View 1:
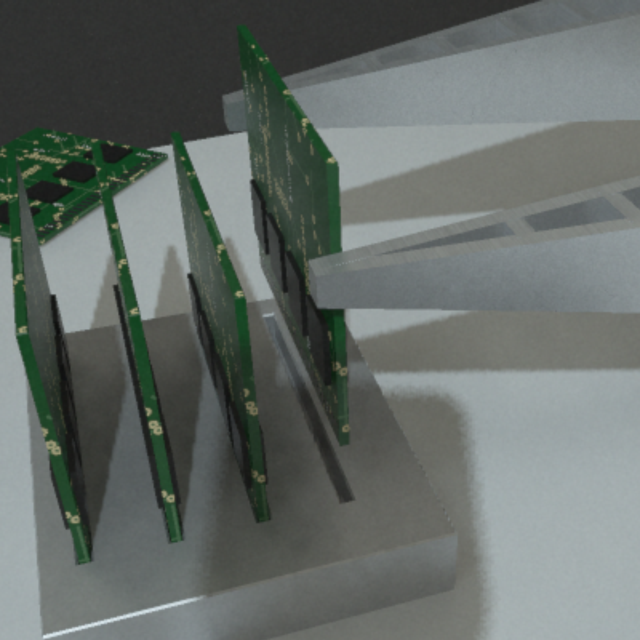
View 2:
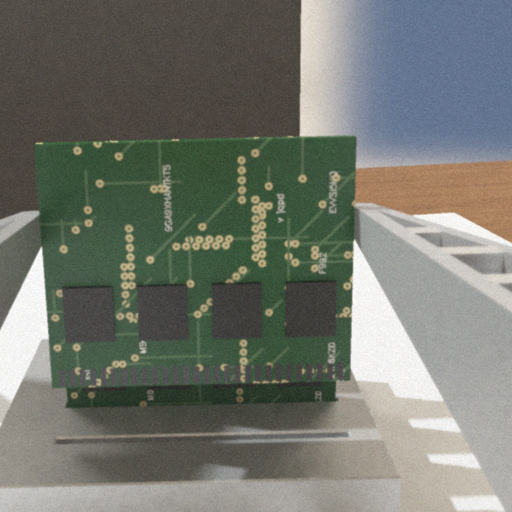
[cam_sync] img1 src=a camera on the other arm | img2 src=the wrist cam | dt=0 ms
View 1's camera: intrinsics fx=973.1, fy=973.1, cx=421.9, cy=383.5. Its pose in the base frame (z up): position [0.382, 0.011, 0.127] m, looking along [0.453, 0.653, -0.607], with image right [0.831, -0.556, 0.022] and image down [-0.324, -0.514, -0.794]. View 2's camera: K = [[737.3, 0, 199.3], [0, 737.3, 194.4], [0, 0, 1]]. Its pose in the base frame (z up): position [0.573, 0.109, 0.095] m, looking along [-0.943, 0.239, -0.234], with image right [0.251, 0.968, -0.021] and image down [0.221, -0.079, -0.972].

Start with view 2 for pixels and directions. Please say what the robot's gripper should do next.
It's lined up and straight, so push it straight in.
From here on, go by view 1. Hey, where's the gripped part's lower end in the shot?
[299, 345]
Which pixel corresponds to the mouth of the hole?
[303, 396]
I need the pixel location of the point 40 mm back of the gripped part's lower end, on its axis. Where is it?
[284, 135]
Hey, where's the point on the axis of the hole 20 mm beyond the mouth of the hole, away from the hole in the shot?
[297, 306]
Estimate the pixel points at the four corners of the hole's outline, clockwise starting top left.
[264, 316], [274, 315], [352, 497], [340, 500]
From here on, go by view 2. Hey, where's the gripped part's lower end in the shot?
[201, 383]
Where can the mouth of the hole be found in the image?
[202, 436]
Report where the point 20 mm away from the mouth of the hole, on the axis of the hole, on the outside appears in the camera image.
[200, 344]
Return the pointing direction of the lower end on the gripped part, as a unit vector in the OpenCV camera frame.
[0.02, 0.97, 0.23]
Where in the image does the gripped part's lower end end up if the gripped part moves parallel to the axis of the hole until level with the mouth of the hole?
[202, 436]
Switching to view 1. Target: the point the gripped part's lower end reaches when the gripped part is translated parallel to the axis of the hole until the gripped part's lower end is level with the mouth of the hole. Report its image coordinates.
[303, 396]
